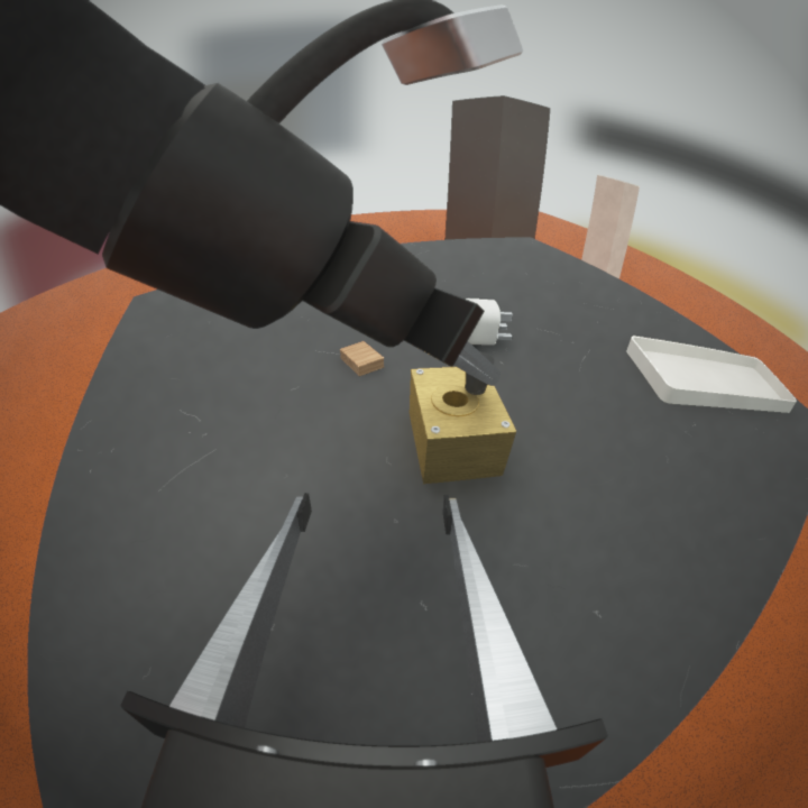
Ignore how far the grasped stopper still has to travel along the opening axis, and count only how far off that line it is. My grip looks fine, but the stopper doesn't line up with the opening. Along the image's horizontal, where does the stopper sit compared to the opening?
To the right of it.
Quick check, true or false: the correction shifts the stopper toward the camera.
True
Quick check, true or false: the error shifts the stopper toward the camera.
False
